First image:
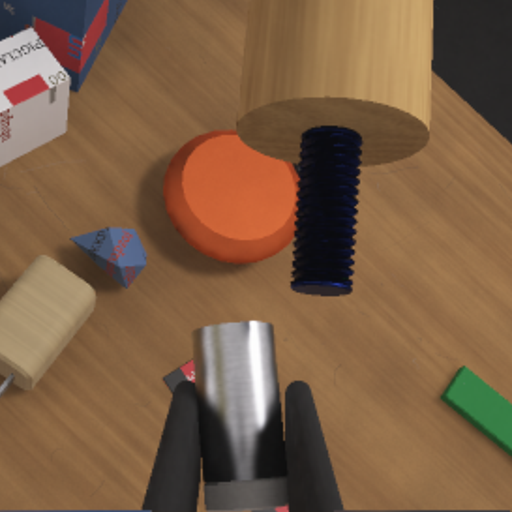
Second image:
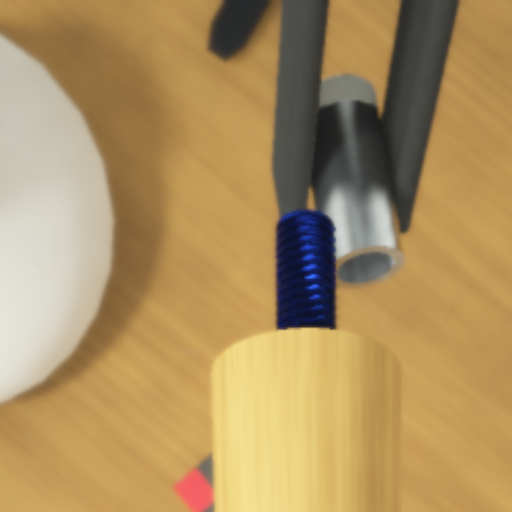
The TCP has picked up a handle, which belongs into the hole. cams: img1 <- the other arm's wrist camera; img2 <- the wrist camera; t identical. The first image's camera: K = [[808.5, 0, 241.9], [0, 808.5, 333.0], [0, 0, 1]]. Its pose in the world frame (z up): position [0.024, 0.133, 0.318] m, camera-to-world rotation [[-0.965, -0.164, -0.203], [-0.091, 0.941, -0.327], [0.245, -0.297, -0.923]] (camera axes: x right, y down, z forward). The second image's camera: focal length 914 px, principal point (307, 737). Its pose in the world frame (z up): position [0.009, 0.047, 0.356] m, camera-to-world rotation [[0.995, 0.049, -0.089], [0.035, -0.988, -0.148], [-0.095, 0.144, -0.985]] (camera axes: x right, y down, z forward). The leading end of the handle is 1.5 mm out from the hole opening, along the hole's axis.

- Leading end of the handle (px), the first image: (321, 290)
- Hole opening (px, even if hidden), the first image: (232, 329)
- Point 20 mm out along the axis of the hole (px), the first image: (220, 193)
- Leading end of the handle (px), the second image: (305, 227)
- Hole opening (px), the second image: (365, 268)
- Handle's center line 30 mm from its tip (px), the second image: (307, 454)
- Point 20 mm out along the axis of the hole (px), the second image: (388, 402)
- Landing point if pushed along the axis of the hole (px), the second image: (303, 215)
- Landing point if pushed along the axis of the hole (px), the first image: (322, 302)
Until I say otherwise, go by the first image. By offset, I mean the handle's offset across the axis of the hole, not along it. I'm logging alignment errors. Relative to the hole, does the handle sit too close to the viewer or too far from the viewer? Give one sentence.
It sits too close to the viewer.
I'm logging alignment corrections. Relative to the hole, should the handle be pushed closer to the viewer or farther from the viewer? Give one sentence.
It should be pushed farther from the viewer.
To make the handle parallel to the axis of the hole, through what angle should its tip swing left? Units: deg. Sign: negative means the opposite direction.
-10
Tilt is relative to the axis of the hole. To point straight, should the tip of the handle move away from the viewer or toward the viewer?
toward
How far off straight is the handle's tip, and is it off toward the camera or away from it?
2°, away from the camera
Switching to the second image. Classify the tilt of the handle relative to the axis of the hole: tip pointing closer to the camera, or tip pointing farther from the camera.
Farther
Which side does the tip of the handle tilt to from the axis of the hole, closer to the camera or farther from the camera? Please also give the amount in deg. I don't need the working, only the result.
Farther, 5°
